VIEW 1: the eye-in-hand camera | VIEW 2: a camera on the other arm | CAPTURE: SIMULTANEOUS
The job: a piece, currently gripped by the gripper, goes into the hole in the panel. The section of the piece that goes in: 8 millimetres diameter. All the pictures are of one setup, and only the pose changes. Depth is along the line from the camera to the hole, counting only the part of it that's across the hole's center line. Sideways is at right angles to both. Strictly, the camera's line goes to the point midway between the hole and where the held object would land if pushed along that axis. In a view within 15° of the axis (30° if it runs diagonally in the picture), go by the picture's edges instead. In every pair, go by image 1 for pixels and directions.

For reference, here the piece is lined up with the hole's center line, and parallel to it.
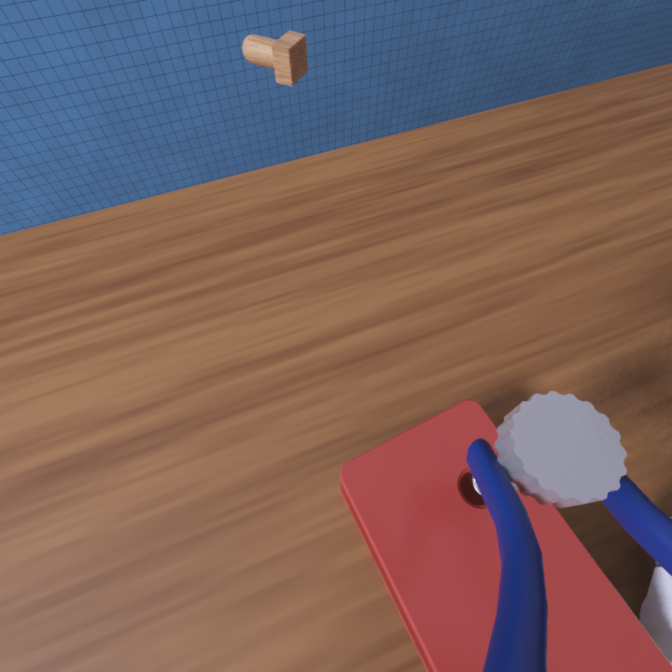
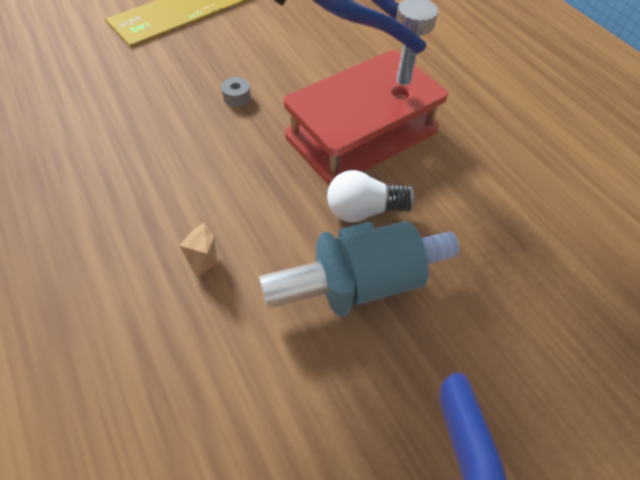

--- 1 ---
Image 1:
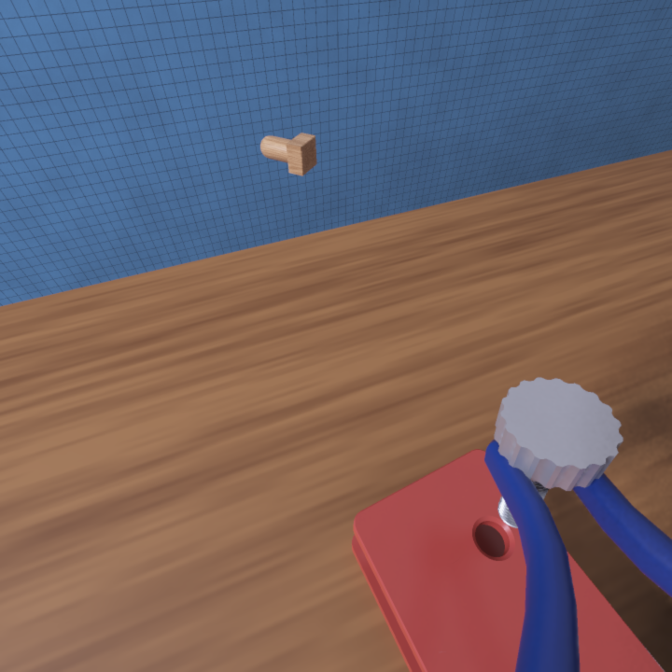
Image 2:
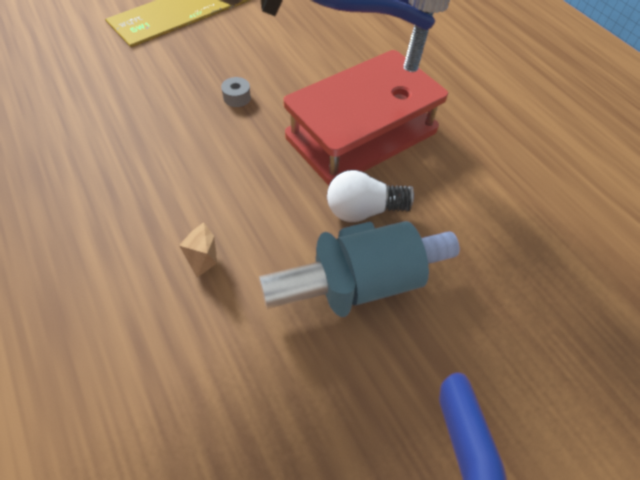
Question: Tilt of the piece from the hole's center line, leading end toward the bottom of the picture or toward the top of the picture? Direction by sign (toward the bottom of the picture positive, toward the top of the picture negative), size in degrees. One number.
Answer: 6

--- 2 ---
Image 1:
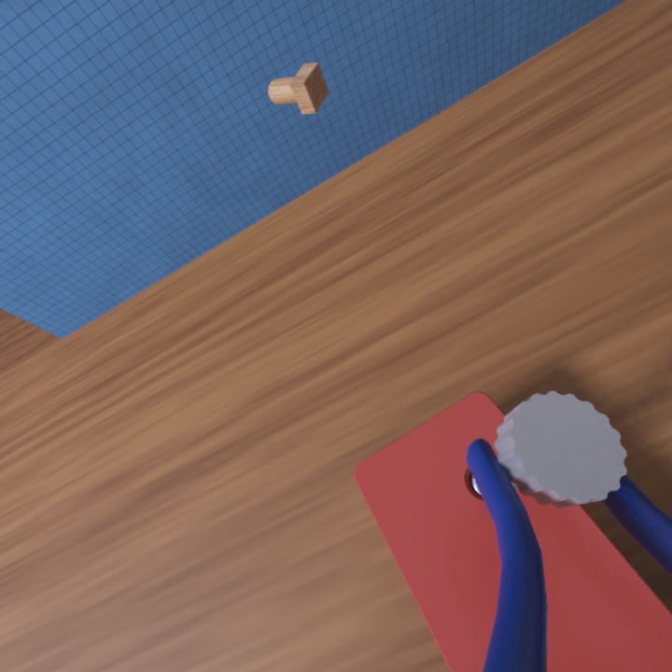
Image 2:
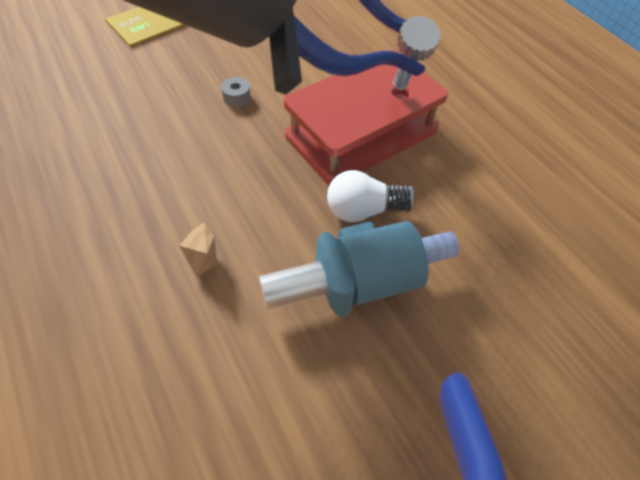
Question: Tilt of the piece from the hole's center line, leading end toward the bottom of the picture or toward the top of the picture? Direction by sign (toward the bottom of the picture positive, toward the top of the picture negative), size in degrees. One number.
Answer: 0

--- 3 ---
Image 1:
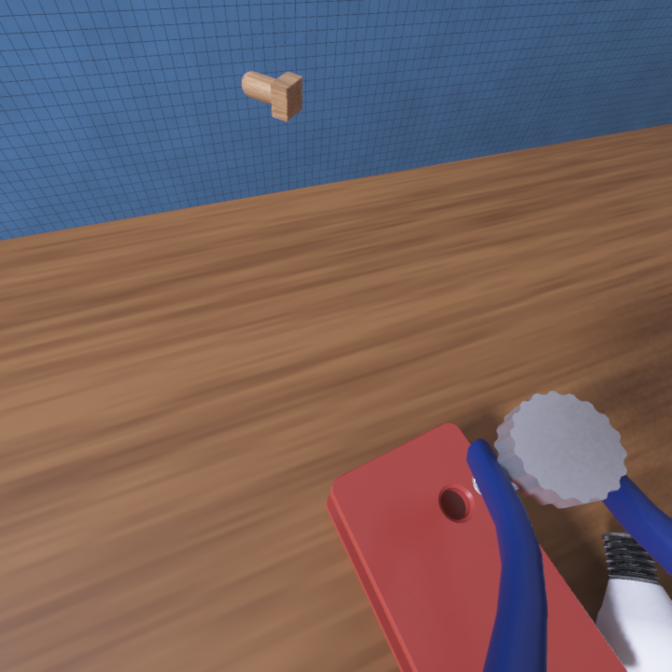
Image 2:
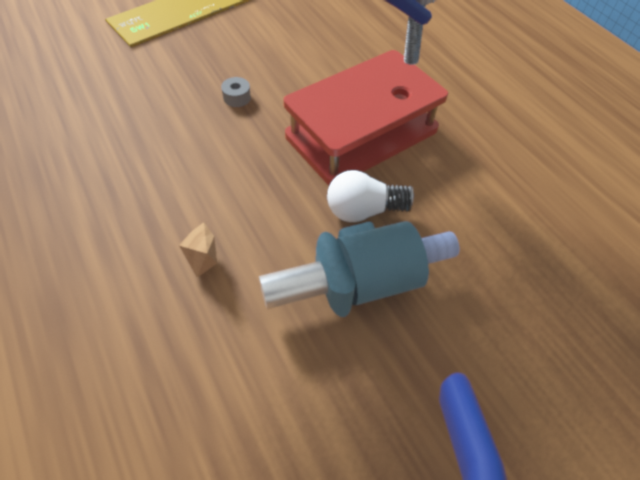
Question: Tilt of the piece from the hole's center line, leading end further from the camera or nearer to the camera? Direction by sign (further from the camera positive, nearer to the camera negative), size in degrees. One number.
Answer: 6
